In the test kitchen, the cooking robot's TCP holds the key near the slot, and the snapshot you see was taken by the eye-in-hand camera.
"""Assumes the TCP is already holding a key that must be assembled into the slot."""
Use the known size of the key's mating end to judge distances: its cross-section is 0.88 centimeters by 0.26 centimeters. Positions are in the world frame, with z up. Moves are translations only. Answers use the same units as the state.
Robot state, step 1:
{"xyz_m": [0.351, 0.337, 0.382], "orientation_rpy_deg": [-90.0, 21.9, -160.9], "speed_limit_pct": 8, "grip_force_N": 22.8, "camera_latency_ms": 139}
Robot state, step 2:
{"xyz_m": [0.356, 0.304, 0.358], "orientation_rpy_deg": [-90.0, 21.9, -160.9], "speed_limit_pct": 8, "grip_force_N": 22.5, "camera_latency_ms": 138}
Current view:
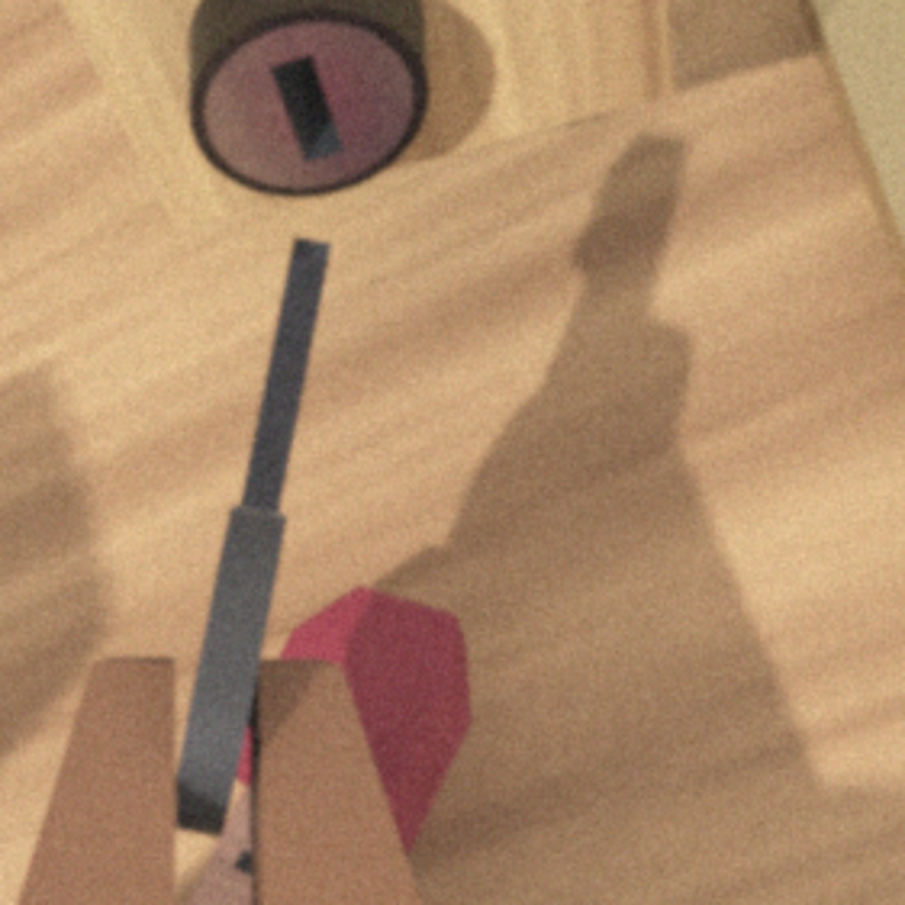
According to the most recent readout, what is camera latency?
138 ms
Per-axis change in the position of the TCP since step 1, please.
[0.005, -0.033, -0.024]
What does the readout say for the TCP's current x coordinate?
0.356
